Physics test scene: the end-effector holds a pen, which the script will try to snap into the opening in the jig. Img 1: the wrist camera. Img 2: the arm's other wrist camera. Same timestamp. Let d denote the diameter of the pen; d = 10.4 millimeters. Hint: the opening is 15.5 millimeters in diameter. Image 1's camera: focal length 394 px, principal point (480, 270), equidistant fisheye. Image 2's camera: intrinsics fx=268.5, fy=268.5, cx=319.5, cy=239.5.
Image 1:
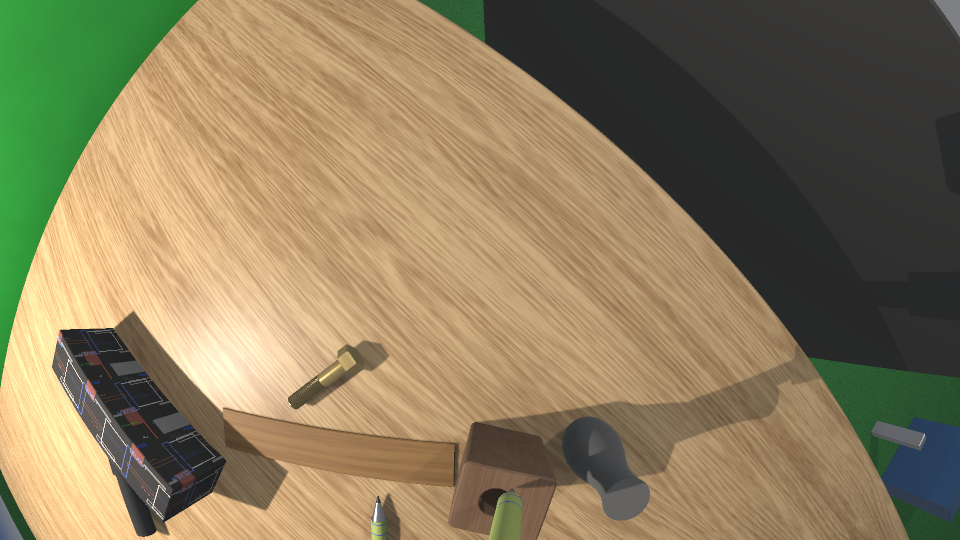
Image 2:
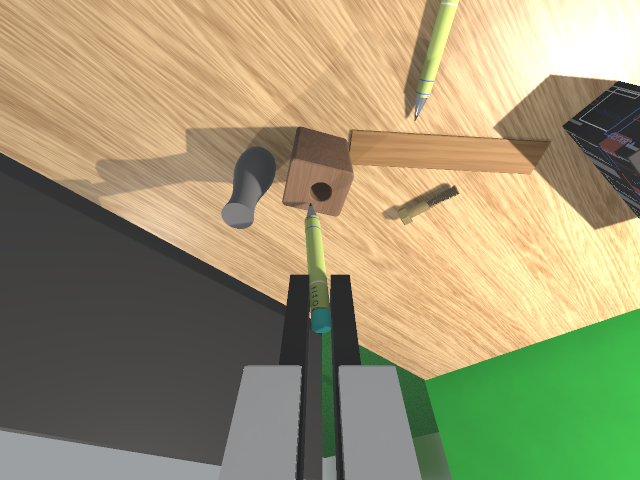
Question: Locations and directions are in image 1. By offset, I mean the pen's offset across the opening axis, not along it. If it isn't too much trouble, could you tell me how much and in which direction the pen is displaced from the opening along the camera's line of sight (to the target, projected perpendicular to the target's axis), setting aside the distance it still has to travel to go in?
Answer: 8 mm toward the camera
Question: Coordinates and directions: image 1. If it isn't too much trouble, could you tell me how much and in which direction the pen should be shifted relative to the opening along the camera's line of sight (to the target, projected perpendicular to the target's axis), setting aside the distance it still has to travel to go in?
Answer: 8 mm away from the camera
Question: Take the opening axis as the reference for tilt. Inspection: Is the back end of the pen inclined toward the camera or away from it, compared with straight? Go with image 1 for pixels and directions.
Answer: The back end is inclined 8° toward the camera.
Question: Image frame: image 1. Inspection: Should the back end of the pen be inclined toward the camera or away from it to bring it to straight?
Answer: The back end should be inclined 8° away from the camera.
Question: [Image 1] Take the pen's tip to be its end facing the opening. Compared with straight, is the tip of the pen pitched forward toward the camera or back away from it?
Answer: The tip is pitched back away from the camera.
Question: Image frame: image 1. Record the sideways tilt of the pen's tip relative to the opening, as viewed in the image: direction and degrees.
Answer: Right, 5°
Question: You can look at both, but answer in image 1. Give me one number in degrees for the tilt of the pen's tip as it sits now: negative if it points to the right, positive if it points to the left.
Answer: -5°
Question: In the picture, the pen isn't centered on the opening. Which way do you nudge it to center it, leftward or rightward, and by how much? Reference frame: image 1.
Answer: Leftward, 8 mm
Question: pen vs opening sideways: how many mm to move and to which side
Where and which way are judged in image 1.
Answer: 8 mm, left
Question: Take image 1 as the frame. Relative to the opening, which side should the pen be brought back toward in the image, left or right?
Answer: Left
